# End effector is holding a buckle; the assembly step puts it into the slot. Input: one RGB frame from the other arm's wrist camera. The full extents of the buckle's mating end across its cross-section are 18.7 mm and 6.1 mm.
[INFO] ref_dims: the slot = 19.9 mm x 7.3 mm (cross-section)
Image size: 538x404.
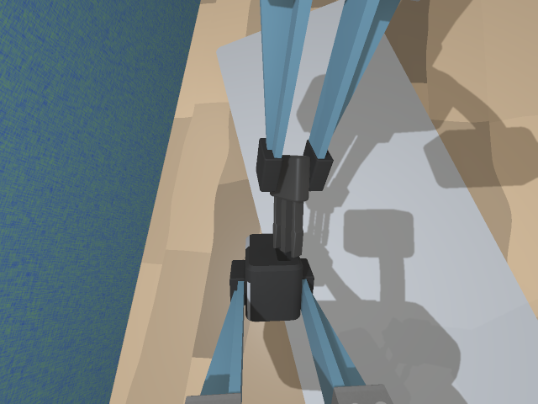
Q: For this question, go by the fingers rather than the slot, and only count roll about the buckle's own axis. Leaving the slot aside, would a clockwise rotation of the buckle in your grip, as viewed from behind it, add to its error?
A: No

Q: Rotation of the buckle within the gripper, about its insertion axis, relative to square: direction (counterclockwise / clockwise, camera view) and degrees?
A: counterclockwise, 25°

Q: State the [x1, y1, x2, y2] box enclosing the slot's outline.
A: [274, 244, 292, 261]

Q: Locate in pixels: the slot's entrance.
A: (282, 252)

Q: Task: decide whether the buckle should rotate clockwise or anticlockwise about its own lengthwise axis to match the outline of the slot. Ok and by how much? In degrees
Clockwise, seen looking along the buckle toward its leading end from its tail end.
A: Clockwise, 33°

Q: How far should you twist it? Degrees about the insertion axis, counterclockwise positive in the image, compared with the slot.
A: -33

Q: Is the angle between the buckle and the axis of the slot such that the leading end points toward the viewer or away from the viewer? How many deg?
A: Toward, 3°

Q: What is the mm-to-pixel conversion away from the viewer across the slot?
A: 0.8

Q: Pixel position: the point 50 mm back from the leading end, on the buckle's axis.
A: (289, 156)

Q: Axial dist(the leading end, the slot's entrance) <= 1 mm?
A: Yes

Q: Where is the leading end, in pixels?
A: (287, 251)

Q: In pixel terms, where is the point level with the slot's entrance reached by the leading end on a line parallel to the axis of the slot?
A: (287, 252)

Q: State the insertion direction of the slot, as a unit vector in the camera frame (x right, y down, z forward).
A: [-0.01, 0.97, 0.26]
